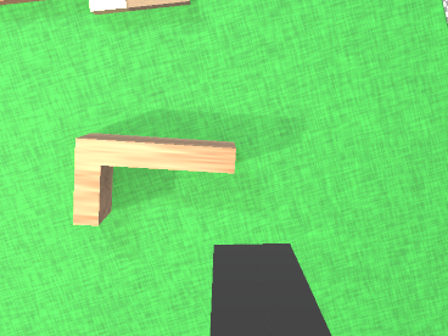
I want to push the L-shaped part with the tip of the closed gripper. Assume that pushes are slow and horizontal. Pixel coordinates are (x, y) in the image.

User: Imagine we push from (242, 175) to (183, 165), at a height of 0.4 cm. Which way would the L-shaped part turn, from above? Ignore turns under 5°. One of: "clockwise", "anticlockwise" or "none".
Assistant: none
